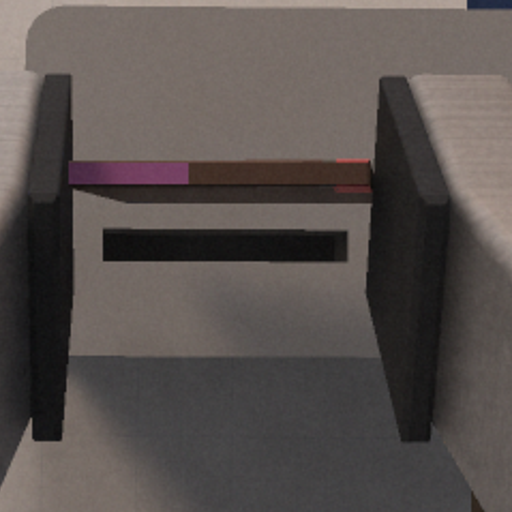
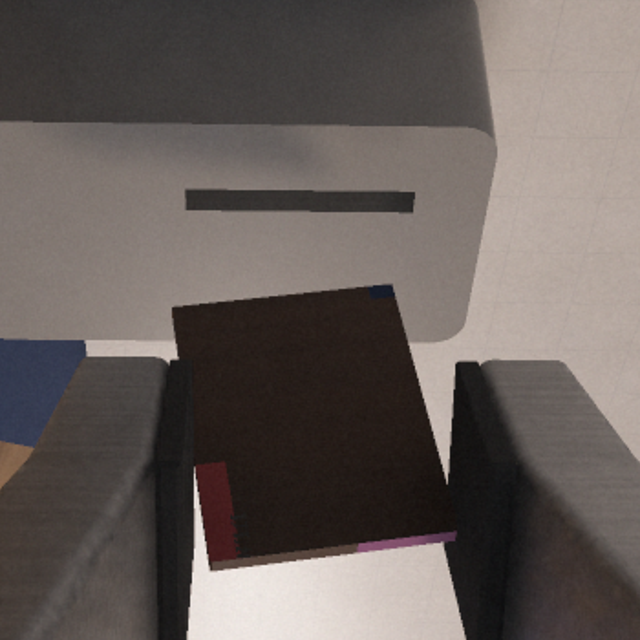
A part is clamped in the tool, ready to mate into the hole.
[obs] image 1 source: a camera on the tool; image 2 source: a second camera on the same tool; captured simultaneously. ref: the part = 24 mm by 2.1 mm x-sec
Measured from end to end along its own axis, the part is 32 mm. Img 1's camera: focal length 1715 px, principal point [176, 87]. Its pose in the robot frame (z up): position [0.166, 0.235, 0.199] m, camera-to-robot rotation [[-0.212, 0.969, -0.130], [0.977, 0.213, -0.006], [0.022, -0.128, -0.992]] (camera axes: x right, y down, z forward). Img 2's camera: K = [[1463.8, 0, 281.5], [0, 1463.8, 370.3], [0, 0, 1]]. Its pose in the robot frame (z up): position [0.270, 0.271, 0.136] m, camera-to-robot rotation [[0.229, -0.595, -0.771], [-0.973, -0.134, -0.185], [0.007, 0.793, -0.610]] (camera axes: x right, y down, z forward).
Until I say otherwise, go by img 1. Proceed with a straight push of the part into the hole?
No. Swing the part's back end 8.6° to the right, pivoting on its leading end. Move the part 1.9 mm to the left and 4.7 mm toward the bottom of the picture. Then push it straight in.
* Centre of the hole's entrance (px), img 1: [225, 245]
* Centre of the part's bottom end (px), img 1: [250, 192]
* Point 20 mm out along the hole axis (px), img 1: [236, 237]
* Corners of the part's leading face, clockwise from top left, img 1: [128, 182], [375, 181], [375, 203], [128, 203]
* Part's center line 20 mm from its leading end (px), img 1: [230, 181]
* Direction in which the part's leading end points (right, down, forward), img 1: [0.13, 0.11, 0.99]
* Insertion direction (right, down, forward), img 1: [-0.02, 0.13, 0.99]
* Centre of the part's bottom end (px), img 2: [282, 300]
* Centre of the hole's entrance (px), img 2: [299, 201]
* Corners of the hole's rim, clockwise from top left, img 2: [184, 189], [415, 191], [412, 212], [185, 210]
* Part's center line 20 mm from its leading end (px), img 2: [313, 449]
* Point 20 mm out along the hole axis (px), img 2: [302, 343]
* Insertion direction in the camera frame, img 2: [-0.01, -0.79, 0.61]
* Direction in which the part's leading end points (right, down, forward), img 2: [-0.16, -0.77, 0.62]
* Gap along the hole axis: 10.3 mm
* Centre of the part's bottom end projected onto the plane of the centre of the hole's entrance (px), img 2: [281, 230]
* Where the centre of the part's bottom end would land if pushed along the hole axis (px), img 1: [244, 199]
